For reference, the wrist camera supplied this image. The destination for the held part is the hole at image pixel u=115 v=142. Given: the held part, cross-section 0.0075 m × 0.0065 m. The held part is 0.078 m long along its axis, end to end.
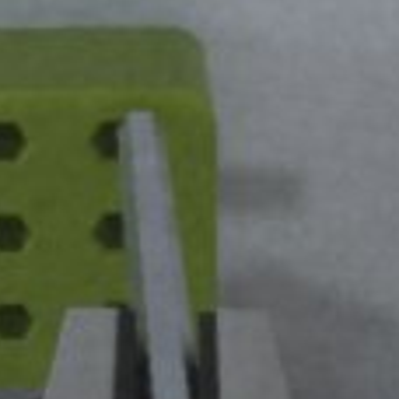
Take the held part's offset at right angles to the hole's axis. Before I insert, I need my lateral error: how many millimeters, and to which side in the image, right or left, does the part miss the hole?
4.1 mm, right
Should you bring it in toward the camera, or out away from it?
Out away from it
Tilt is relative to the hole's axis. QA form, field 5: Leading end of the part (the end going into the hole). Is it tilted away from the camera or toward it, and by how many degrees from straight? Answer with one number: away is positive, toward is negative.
2°
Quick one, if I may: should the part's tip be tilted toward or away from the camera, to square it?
Toward
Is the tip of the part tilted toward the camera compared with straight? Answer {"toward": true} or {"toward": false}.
{"toward": false}
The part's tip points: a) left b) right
a
